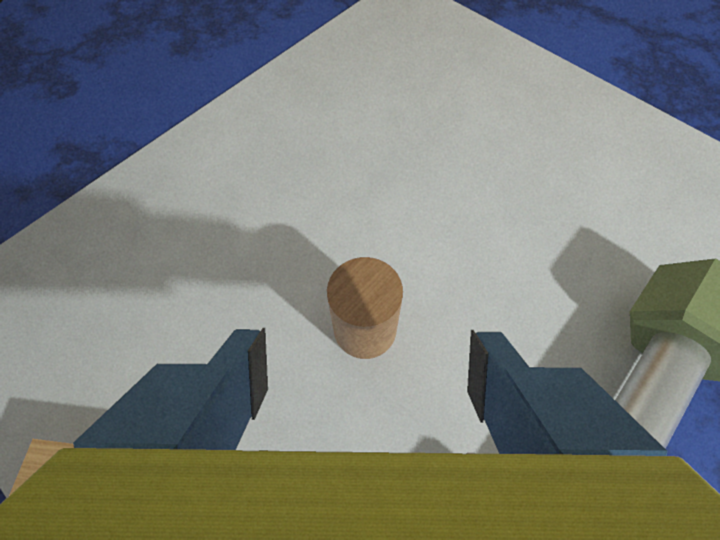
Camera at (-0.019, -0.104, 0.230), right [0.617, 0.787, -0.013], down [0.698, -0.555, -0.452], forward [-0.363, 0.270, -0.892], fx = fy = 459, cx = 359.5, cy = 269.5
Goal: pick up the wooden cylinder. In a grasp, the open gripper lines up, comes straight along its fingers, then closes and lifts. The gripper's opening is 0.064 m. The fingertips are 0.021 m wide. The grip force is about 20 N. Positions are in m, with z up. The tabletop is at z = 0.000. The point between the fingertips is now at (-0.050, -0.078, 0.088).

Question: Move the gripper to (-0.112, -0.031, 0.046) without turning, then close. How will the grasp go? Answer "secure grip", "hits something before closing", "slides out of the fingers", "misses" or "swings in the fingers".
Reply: misses

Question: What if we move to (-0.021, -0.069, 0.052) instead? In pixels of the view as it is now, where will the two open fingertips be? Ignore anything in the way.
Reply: (348, 432) and (521, 434)

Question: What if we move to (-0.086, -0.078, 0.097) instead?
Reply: (201, 266) and (396, 267)

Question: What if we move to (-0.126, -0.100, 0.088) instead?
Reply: (105, 236) and (279, 237)

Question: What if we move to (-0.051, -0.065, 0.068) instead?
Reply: (307, 351) and (483, 352)

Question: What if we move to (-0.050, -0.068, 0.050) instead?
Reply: (307, 369) and (468, 371)

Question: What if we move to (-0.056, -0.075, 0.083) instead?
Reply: (268, 343) and (460, 345)

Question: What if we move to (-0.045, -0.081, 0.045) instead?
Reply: (289, 402) and (451, 404)

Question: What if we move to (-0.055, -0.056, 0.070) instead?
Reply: (320, 324) and (493, 326)
